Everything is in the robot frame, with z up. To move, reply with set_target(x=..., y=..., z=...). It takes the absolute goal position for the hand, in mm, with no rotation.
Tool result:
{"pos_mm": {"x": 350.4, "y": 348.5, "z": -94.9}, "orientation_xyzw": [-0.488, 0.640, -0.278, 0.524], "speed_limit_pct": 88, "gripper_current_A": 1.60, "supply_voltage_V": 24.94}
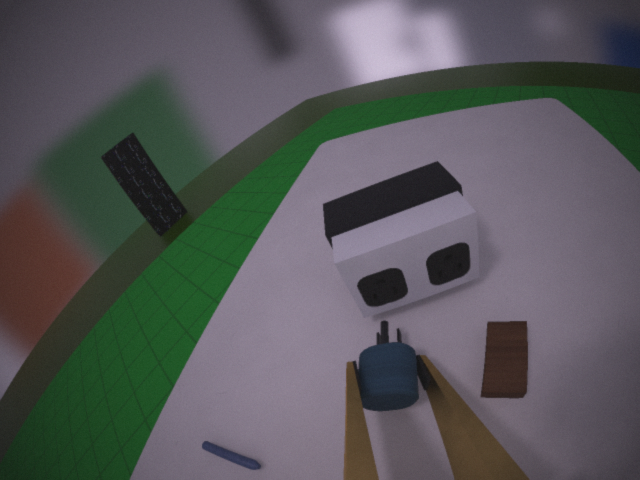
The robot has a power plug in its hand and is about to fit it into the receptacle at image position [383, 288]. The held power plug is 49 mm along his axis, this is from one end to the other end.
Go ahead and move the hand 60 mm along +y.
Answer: set_target(x=350.4, y=408.5, z=-94.9)
